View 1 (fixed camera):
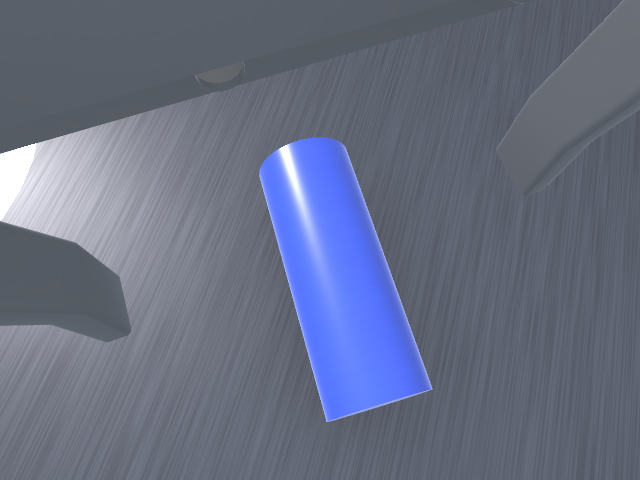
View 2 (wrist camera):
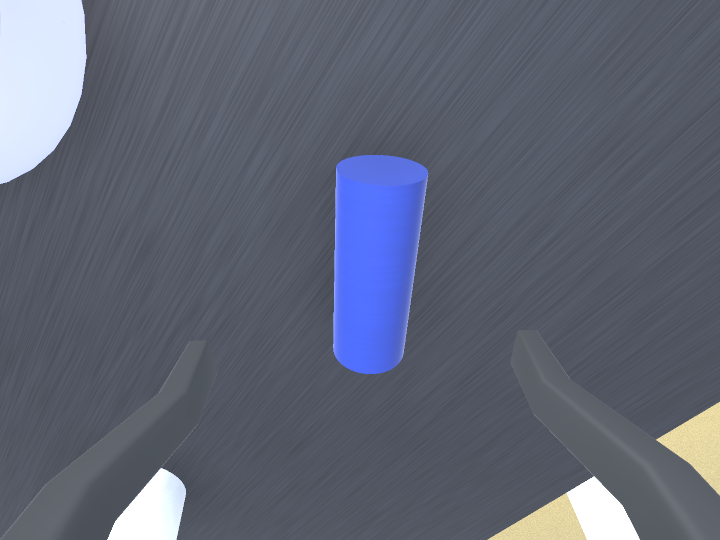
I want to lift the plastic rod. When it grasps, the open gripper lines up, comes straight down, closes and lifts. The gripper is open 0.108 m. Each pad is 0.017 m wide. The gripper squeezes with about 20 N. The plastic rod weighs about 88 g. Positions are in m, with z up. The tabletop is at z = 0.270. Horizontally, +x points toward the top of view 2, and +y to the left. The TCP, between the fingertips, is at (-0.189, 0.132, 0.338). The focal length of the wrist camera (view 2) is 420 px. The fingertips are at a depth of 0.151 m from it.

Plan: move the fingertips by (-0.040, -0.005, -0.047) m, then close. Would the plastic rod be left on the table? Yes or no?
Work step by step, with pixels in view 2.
Open fingertips: (263, 348) and (476, 341)
Their height above the table: 0.021 m
Way in: clear.
The fingers overlap it by 0.016 m from their tips.
Width at the pads: 0.036 m
Once gripped, the pads press on it about 5° from head-on.
Weight: about 88 g
Center of mass: (374, 270), 0.044 m horizontally from the middle of where it's gripped
The pads can hold that.
Answer: No
